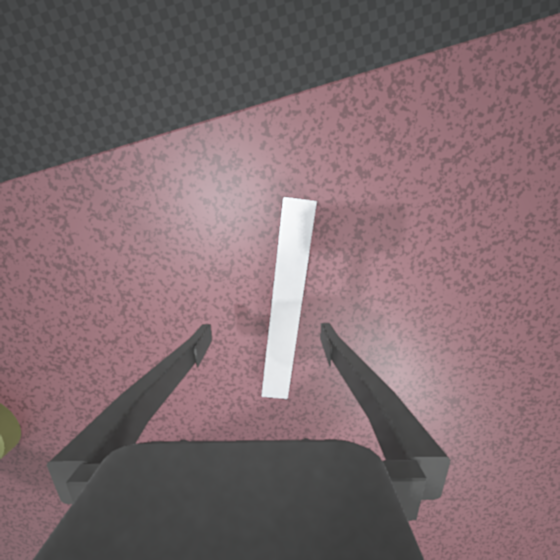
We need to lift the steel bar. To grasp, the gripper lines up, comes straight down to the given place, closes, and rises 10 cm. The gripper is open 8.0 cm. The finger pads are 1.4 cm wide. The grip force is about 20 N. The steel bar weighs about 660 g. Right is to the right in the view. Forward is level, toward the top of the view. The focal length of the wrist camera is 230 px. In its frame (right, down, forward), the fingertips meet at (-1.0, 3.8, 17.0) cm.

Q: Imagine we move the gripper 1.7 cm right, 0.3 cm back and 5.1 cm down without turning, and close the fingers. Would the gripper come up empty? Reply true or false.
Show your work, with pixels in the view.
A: Open fingertips: (245, 307) and (329, 307)
Their height above the table: 0.5 cm
Way in: clear.
The fingers overlap it by 1.2 cm from their tips.
Width at the pads: 2.6 cm
Once gripped, the pads press on it about 5° from head-on.
Weight: about 660 g
Center of mass: (285, 307), 0.2 cm horizontally from the middle of where it's gripped
The pads can hold that.
Answer: false

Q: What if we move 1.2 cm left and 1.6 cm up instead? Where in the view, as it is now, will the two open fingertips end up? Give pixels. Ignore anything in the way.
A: (187, 343) and (305, 342)

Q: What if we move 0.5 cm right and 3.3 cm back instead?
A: (221, 370) and (324, 369)
